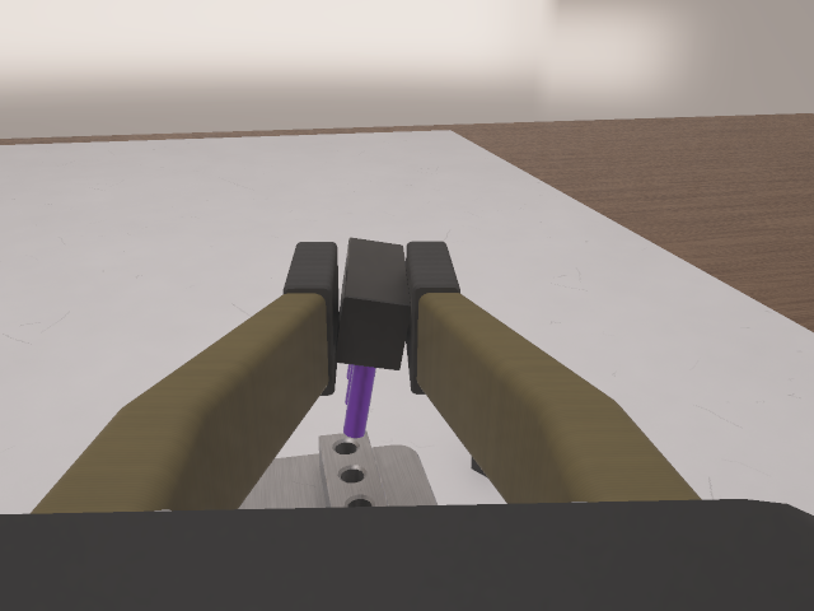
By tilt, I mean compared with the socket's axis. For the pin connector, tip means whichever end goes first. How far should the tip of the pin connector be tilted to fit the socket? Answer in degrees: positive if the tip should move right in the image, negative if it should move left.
+9°

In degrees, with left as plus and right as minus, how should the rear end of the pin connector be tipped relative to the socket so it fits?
+9°

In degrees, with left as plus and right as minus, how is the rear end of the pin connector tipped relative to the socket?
-9°

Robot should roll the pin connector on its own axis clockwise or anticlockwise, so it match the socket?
anticlockwise

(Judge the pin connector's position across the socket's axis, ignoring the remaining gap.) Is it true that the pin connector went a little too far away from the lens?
No

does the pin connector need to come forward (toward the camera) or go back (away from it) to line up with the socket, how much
back, 6.1 mm

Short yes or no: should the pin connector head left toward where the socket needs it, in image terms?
Yes

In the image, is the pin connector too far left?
No
